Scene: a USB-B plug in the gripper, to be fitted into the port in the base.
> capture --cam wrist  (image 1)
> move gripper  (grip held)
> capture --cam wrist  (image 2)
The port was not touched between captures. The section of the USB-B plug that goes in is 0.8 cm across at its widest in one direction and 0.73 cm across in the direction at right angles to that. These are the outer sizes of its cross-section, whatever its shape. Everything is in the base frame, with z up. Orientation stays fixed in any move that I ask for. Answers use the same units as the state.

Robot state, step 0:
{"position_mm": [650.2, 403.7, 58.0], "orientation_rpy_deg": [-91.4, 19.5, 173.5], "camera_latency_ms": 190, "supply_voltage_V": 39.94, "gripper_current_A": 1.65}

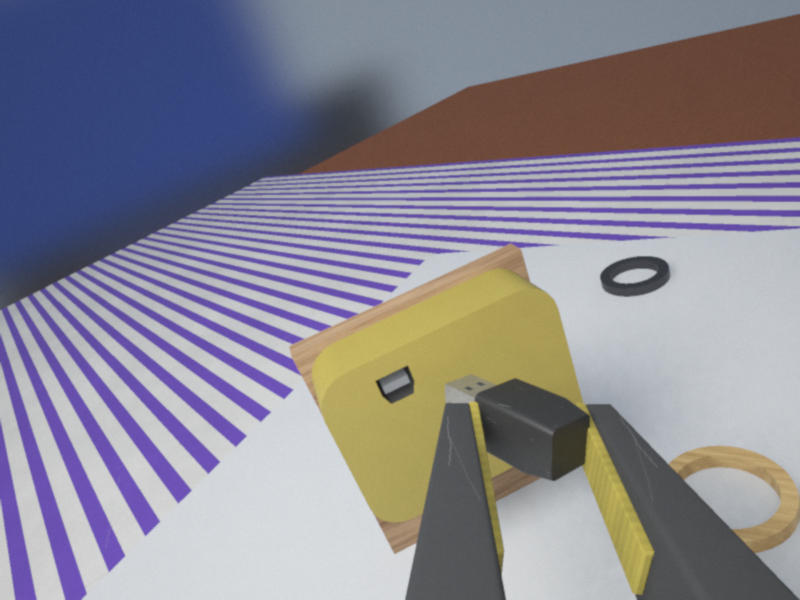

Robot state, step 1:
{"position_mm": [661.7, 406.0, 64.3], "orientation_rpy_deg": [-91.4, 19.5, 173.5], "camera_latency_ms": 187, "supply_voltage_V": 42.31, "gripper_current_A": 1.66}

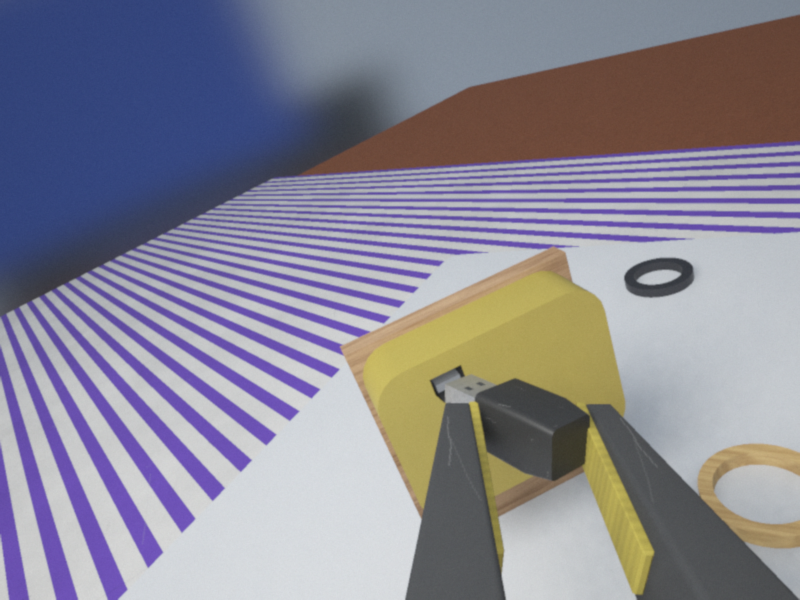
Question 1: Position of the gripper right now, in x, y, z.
[661.7, 406.0, 64.3]
